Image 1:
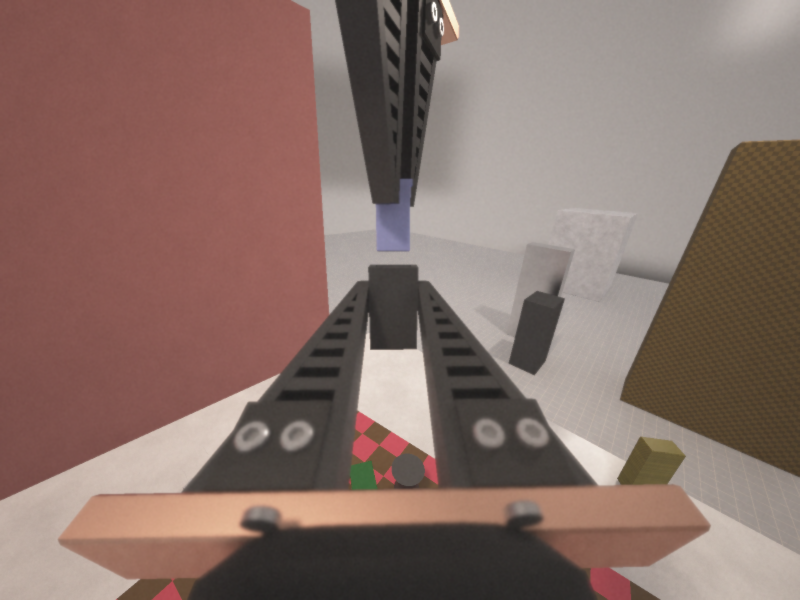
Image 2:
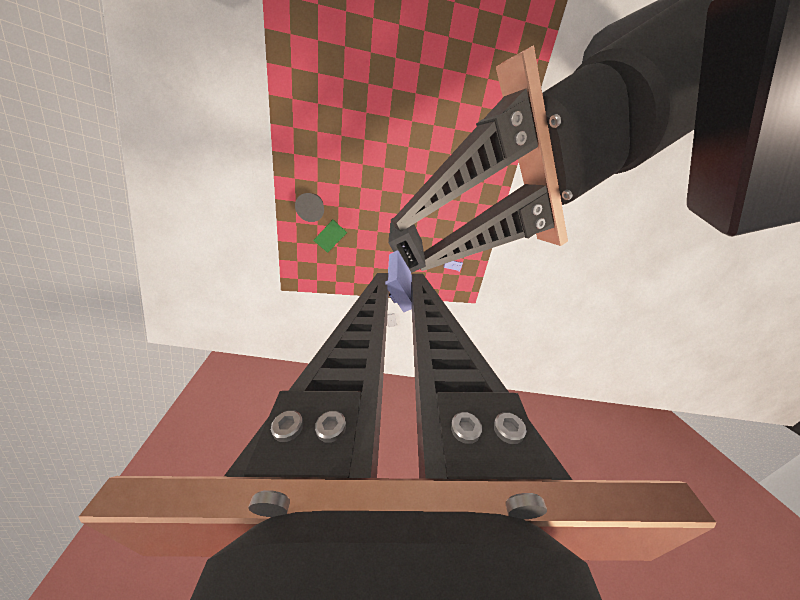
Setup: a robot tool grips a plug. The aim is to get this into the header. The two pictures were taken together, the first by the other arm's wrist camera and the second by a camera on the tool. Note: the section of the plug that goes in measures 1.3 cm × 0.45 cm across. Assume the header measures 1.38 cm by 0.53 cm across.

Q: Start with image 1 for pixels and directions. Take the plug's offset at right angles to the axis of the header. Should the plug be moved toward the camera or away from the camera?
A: toward the camera
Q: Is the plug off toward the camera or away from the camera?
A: away from the camera
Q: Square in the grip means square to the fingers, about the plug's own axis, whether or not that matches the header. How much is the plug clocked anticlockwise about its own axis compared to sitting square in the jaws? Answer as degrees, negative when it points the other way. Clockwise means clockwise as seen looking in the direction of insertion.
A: 29
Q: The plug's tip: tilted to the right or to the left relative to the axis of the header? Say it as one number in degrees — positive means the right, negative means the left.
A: 0
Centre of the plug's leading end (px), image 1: (393,251)
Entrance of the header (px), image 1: (393,265)
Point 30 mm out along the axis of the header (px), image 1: (393,183)
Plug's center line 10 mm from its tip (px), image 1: (393,225)
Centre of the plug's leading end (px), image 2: (400,263)
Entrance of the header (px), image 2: (407,254)
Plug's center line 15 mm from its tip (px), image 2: (400,281)
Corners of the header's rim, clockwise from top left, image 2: (395,244), (406,239), (419,264), (409,269)
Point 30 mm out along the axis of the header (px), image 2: (408,290)
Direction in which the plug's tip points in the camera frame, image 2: [0.00, -0.58, 0.82]
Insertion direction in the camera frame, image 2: [0.01, -0.57, 0.82]
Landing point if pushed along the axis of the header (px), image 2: (400,258)
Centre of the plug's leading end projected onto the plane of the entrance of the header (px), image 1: (393,264)
